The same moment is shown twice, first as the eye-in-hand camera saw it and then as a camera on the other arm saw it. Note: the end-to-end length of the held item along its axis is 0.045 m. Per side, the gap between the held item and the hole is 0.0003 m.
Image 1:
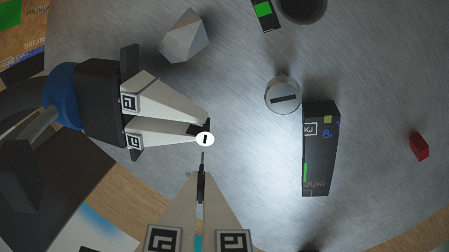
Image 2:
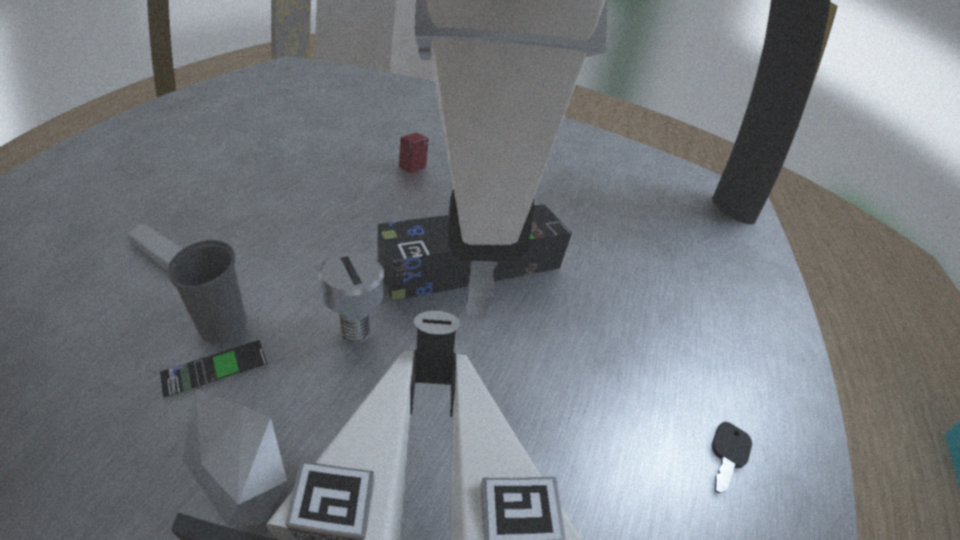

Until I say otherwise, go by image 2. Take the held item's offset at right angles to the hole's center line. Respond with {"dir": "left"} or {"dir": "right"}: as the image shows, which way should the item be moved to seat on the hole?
{"dir": "left"}
